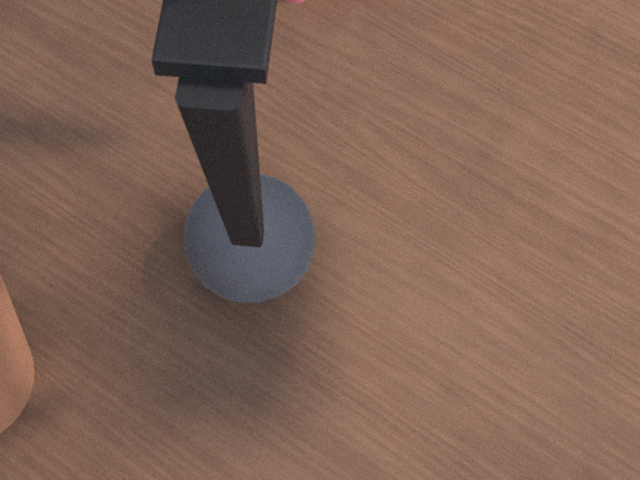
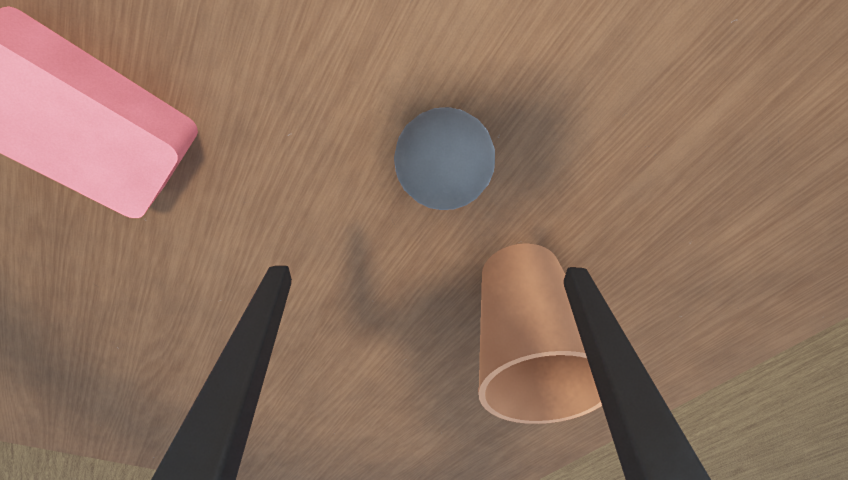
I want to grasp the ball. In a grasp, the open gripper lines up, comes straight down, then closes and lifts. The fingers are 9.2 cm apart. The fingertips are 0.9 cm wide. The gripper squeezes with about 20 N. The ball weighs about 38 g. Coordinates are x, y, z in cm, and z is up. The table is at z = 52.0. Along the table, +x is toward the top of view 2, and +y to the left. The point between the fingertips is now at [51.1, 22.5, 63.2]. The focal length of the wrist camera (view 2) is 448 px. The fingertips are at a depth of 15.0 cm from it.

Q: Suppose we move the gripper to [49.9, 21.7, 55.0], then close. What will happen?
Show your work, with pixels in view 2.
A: Open fingertips: [347, 169] and [534, 171]
Their height above the table: 3.0 cm
Way in: clear.
The fingers overlap it by 2.0 cm from their tips.
Width at the pads: 4.7 cm
Once gripped, the pads press on it about 10° from head-on.
Weight: about 38 g
Center of mass: [444, 159], 0.3 cm horizontally from the middle of where it's gripped
The pads can hold that.
Answer: It's held firmly, and lifts cleanly.

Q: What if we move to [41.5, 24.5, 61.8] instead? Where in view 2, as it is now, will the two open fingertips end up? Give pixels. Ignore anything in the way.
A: [293, 387] and [477, 387]

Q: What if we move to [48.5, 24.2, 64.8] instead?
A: [246, 360] and [511, 361]

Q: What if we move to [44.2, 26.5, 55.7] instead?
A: [272, 262] and [435, 263]

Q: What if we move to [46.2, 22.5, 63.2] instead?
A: [312, 357] and [538, 357]

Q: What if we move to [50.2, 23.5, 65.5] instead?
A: [245, 347] and [542, 348]

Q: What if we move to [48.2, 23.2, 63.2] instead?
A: [285, 327] and [529, 328]

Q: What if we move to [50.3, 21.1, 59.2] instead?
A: [347, 217] and [569, 218]
